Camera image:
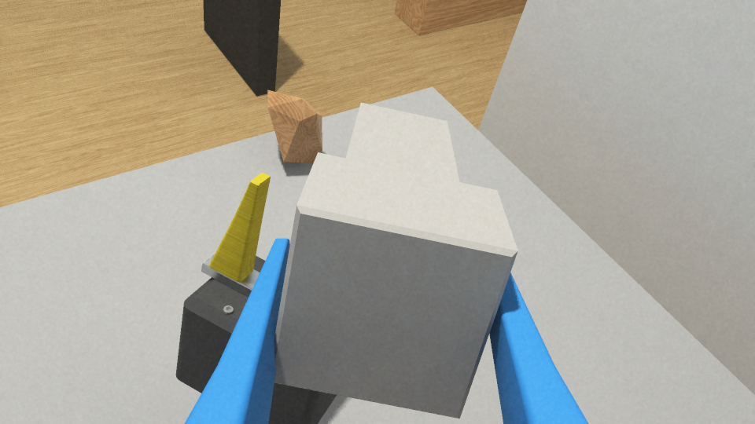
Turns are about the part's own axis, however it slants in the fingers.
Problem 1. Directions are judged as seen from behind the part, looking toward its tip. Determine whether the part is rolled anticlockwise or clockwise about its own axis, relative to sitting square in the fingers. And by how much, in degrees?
Clockwise, 12.3°
